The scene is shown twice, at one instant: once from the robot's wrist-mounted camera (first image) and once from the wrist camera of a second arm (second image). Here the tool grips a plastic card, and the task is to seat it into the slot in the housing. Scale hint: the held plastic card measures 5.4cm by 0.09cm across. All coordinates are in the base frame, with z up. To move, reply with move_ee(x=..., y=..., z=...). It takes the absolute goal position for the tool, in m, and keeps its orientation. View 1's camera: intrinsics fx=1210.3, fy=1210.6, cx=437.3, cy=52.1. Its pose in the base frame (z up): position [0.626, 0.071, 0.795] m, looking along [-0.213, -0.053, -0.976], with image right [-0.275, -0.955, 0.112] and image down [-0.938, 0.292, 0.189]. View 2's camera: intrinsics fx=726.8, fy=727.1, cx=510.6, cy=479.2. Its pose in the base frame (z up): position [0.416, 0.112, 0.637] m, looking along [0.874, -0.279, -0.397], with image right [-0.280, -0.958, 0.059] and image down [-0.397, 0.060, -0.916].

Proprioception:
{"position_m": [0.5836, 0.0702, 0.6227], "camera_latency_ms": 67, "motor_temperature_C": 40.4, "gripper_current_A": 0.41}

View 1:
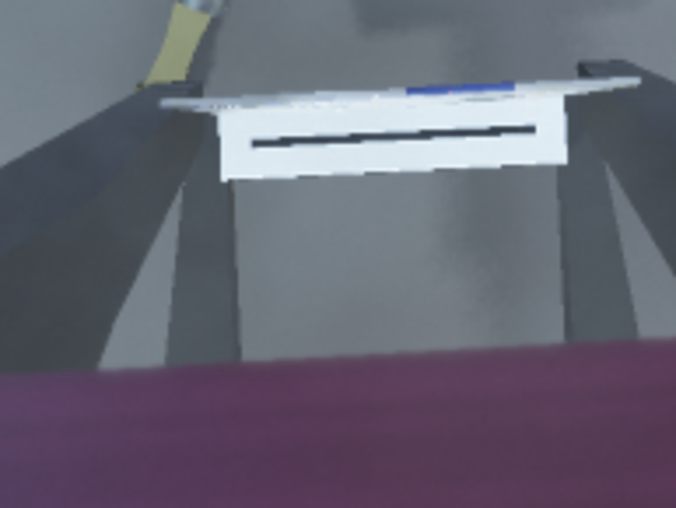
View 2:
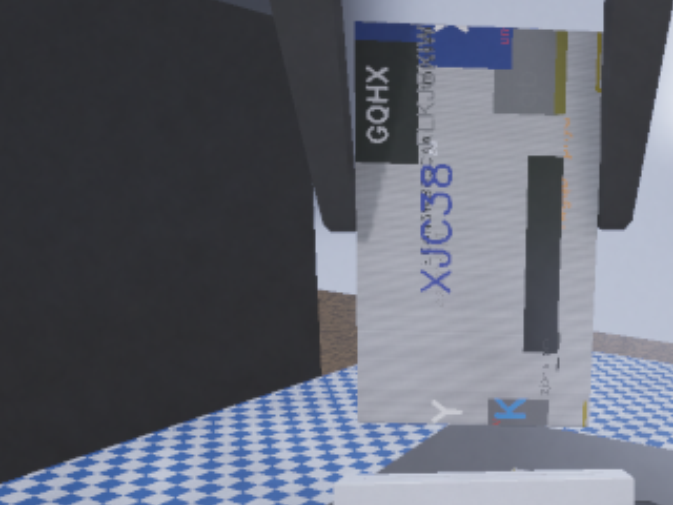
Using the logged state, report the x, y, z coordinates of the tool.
[0.5836, 0.0702, 0.6227]
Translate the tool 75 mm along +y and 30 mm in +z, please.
move_ee(x=0.5836, y=0.1452, z=0.6527)
